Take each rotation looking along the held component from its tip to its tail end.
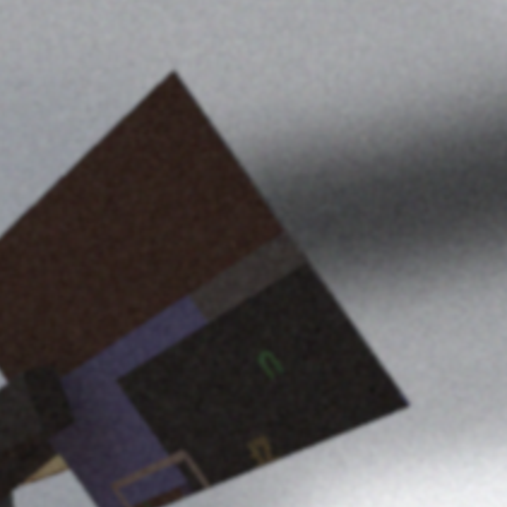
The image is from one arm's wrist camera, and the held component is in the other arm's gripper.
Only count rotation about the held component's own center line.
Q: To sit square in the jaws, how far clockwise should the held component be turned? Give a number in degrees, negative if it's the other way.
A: +18

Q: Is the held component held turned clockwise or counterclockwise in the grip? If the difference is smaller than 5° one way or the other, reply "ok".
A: Counterclockwise
